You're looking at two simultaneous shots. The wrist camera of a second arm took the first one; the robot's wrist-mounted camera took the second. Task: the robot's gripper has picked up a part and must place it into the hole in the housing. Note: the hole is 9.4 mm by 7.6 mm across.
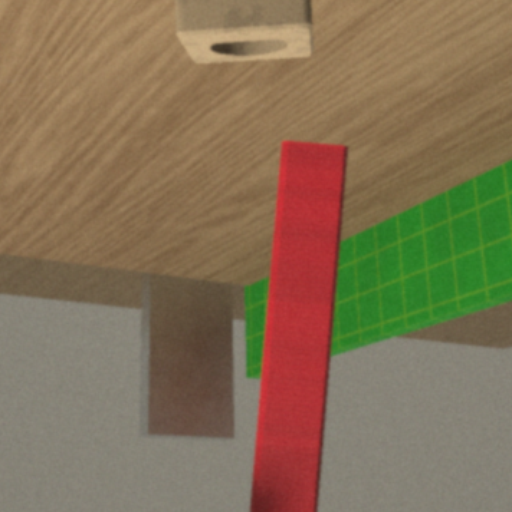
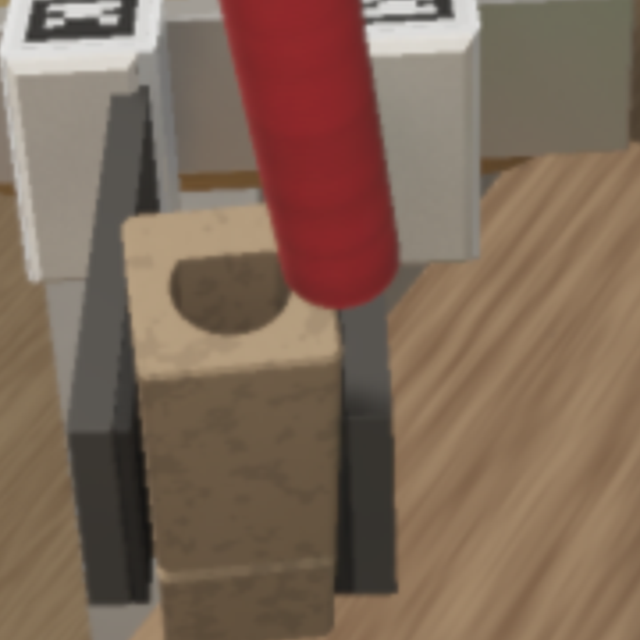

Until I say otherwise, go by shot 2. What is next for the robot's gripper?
Swing the part's rear end 7.4 deg to the right and 3.1 deg further from the camera, pivoting on its tip. Twist it 5.0 deg anticlockwise, as seen from its rear end. Shift the part 8.0 mm to the left and 6.2 mm further from the camera. Then push it straight in.
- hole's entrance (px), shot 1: (248, 46)
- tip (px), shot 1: (315, 144)
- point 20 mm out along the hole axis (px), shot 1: (256, 212)
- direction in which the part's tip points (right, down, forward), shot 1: [0.09, -1.00, 0.03]
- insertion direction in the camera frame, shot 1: [-0.04, -1.00, 0.09]
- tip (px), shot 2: (340, 258)
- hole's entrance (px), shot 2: (230, 285)
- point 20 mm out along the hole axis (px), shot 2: (223, 107)
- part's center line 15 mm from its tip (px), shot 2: (315, 127)
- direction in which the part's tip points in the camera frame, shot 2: [0.16, 0.42, 0.89]
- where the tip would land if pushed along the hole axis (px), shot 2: (337, 352)
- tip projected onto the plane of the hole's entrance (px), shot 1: (310, 56)
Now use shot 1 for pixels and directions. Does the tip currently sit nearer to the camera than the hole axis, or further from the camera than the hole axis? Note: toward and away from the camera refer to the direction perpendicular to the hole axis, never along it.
further
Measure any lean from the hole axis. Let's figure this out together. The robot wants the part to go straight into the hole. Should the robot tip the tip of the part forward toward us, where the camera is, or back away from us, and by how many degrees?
Back away from us, 2.5 degrees.
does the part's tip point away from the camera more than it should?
no
